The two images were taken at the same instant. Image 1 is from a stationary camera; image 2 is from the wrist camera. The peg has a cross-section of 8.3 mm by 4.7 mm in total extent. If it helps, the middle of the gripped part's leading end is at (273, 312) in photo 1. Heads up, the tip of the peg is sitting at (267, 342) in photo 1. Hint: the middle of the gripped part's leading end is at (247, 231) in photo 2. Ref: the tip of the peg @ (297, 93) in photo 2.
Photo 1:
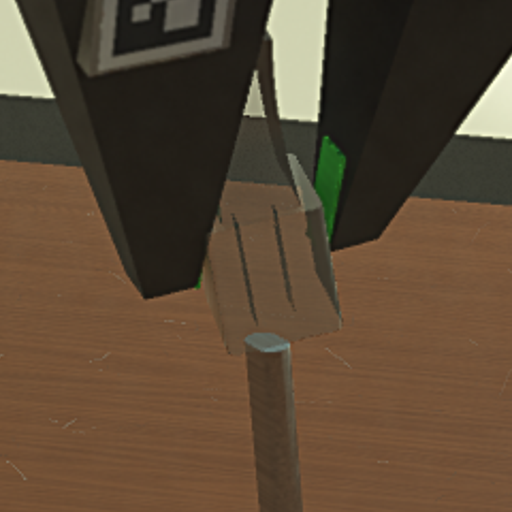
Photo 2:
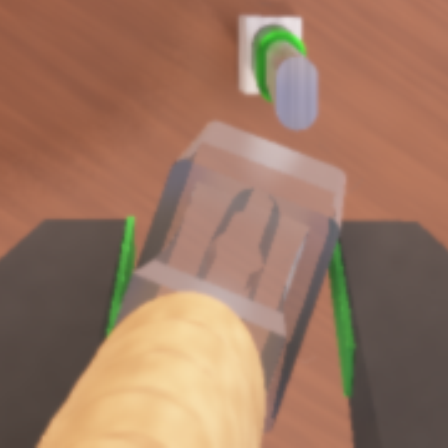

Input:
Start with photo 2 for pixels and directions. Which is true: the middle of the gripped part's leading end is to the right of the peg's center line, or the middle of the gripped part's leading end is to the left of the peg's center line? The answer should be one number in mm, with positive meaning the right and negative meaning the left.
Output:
-6

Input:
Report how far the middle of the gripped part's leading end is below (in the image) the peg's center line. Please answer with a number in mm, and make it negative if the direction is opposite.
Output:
13

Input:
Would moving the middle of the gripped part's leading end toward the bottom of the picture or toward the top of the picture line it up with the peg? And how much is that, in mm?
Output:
13 mm up

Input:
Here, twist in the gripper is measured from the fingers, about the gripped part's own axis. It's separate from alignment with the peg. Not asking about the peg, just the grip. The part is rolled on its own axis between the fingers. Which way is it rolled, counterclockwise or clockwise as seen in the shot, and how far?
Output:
Clockwise, 19°

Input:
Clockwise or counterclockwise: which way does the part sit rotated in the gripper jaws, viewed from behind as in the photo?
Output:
Clockwise

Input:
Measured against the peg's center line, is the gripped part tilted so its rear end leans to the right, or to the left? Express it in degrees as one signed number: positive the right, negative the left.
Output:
-8

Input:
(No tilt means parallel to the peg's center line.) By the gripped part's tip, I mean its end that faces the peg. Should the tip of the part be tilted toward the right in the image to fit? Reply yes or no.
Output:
no

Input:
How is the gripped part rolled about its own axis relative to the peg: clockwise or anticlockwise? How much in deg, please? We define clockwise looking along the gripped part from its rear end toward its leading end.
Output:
19 deg clockwise

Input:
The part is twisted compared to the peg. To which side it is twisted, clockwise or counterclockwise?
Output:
Clockwise

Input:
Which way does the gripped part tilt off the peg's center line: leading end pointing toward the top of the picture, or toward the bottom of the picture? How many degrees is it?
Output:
4 deg up

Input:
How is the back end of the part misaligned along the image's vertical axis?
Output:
Tilted down
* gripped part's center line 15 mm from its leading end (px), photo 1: (254, 211)
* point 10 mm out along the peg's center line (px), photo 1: (261, 275)
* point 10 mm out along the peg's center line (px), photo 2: (303, 102)
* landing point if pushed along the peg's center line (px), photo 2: (246, 210)
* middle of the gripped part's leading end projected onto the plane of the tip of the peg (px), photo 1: (278, 379)
